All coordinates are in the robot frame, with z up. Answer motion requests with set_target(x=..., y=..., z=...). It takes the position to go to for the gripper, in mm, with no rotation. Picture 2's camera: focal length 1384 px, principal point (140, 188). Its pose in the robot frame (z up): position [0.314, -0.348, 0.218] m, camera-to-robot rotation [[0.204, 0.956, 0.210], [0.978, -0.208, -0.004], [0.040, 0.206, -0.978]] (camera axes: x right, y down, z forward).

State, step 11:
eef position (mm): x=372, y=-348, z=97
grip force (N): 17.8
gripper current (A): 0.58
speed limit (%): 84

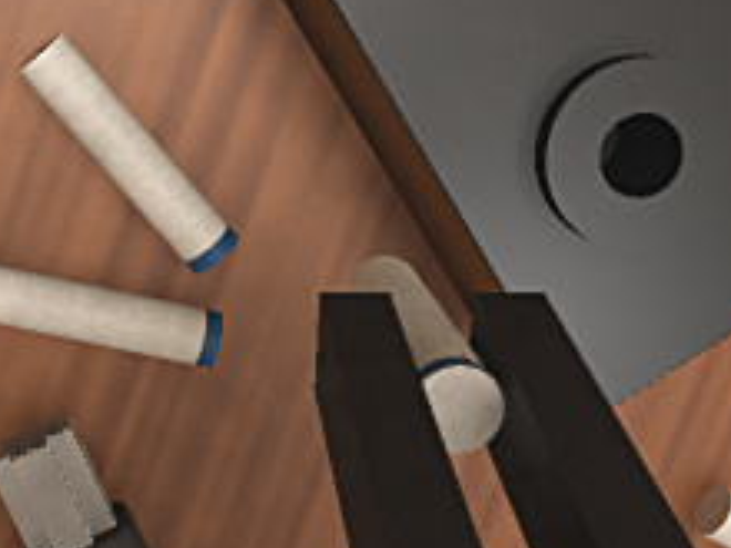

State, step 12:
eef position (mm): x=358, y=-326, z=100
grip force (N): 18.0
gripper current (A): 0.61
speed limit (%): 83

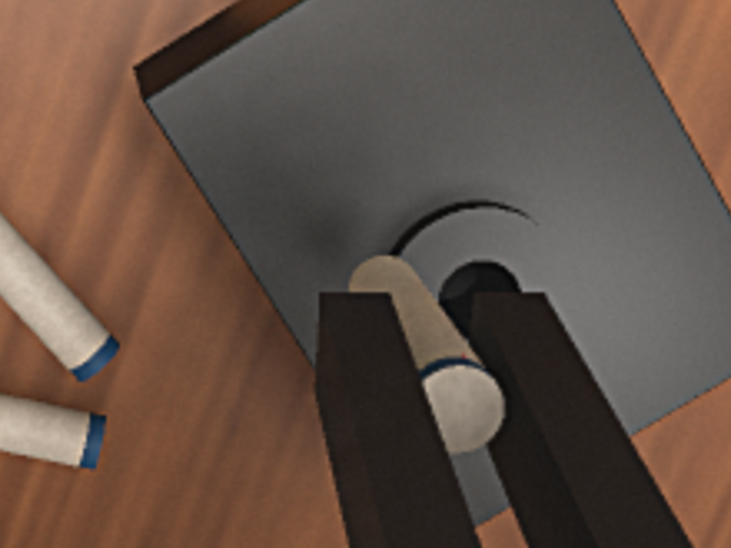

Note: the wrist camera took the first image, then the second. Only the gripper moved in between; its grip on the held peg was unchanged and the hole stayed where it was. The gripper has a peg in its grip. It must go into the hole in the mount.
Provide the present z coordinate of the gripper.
100 mm
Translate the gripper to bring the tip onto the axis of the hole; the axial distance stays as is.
set_target(x=364, y=-314, z=100)
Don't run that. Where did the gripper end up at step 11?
x=372, y=-348, z=97
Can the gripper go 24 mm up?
set_target(x=358, y=-326, z=124)
